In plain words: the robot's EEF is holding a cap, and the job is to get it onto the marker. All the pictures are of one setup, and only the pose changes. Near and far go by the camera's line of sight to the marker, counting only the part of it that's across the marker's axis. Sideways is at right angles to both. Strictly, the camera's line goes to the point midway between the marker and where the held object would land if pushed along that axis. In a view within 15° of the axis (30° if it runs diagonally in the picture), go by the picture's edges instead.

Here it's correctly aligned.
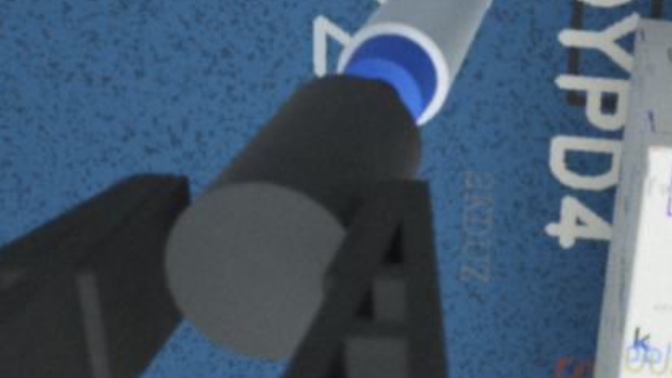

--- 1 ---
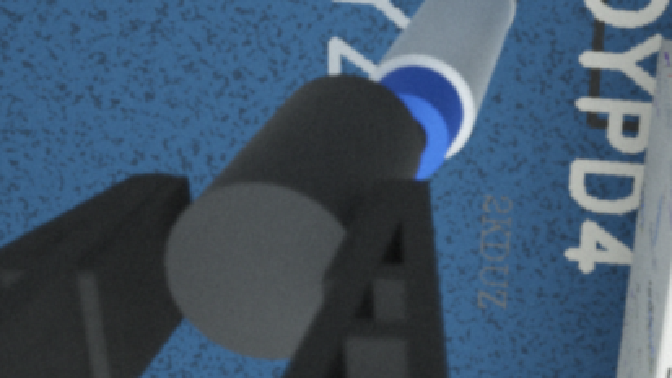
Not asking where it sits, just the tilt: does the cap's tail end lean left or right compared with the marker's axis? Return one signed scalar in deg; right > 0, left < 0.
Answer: 0

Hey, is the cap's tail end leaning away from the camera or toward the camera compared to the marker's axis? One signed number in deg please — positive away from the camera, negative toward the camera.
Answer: 0

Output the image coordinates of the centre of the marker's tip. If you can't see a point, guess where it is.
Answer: (391, 158)

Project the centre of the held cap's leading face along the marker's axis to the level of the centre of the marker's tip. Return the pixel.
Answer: (353, 138)

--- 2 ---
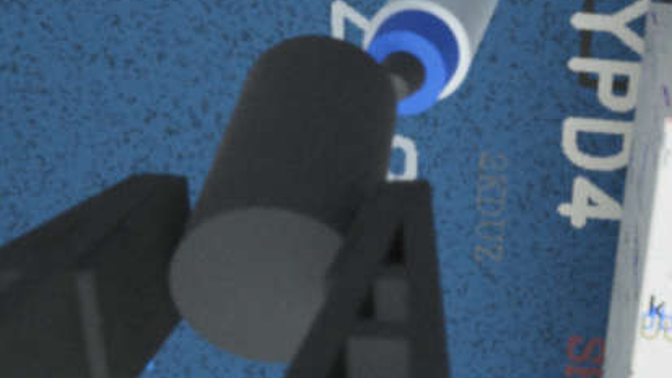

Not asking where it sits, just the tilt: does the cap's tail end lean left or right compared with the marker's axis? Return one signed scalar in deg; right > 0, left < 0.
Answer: 5

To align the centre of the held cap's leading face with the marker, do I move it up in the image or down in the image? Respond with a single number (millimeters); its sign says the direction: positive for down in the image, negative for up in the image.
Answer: 4

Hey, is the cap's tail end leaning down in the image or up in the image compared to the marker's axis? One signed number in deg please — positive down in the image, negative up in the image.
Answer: 11

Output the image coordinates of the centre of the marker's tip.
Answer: (392, 89)

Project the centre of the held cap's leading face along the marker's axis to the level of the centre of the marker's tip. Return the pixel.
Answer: (352, 64)

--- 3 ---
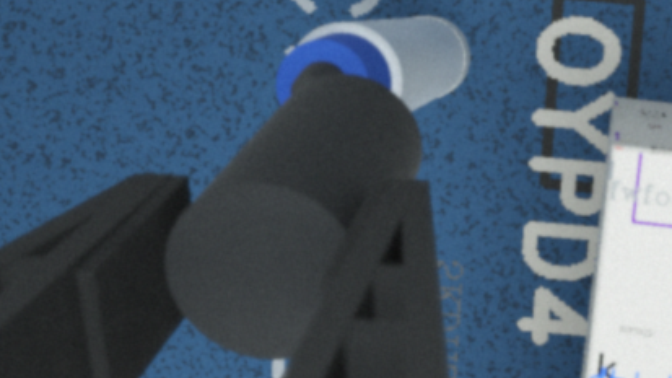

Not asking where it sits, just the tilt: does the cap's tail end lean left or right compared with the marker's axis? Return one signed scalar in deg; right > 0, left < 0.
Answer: 0

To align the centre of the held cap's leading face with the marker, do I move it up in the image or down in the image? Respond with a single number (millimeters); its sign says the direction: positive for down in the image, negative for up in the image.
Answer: -7

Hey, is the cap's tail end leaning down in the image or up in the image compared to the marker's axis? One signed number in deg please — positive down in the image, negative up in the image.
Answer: 12

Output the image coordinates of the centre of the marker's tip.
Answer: (306, 91)

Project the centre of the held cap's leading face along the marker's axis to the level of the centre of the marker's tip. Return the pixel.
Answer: (352, 142)

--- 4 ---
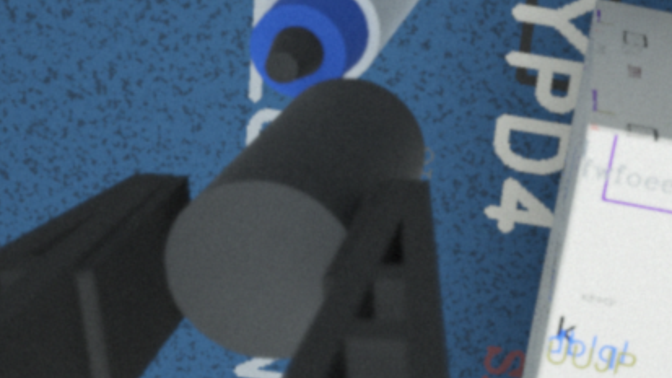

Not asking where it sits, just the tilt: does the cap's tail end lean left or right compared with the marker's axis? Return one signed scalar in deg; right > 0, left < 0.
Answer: -1

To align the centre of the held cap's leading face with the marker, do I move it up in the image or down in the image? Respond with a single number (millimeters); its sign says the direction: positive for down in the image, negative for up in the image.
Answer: -11

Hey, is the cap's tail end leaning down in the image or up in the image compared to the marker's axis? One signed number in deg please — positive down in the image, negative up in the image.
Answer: -1

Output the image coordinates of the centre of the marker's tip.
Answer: (281, 68)

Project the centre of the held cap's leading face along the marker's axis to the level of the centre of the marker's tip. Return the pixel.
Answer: (354, 144)

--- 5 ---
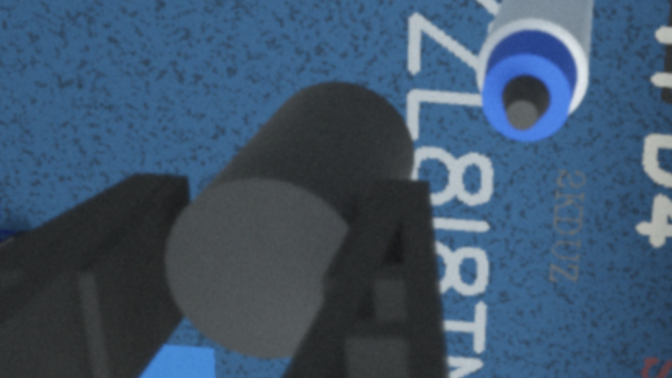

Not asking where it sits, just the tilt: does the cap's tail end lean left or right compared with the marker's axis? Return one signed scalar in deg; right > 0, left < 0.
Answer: 1

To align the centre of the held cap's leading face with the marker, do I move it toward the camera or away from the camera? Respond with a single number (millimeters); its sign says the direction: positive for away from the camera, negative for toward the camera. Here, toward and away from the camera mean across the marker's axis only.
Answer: -13

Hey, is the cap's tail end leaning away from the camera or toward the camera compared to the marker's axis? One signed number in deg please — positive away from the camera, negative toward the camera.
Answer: -3

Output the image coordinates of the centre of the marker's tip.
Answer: (522, 116)

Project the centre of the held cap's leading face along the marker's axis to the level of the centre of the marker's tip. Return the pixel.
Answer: (355, 131)

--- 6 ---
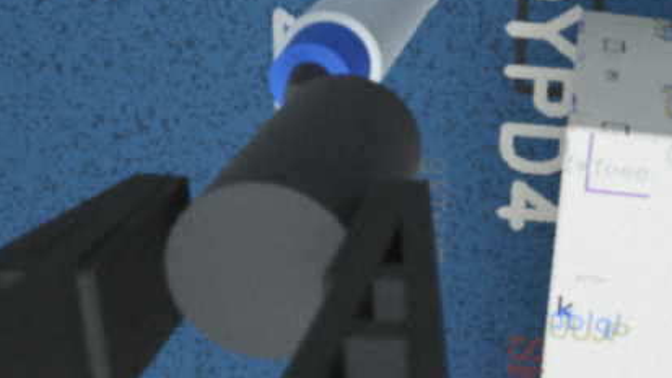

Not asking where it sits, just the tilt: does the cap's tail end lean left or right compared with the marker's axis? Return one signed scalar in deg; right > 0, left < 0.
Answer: 0

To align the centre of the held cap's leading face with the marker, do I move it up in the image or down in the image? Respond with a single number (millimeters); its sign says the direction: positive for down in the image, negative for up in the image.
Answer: 1

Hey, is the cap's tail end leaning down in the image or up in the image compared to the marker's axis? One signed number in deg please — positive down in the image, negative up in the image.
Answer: 0

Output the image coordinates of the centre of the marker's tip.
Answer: (297, 99)

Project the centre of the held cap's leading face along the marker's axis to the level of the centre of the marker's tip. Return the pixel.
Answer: (383, 91)

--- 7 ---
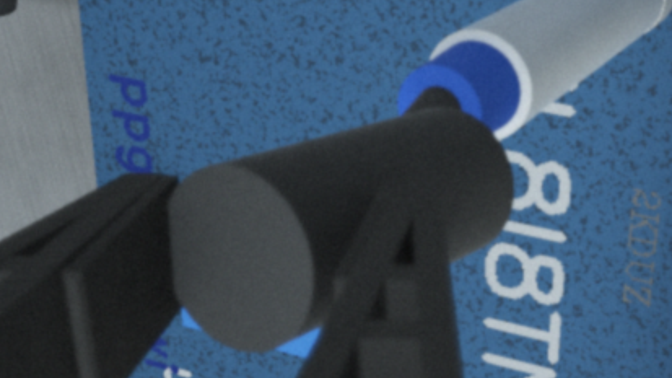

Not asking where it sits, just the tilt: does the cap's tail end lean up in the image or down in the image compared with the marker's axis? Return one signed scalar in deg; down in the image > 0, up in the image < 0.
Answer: -10

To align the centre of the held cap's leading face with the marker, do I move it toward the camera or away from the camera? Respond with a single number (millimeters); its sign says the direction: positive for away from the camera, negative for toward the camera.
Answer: 4

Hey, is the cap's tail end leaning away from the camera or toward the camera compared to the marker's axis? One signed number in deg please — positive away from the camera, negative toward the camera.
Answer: 1

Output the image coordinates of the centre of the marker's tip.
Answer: (411, 128)

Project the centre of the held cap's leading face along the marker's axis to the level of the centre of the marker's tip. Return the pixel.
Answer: (466, 168)
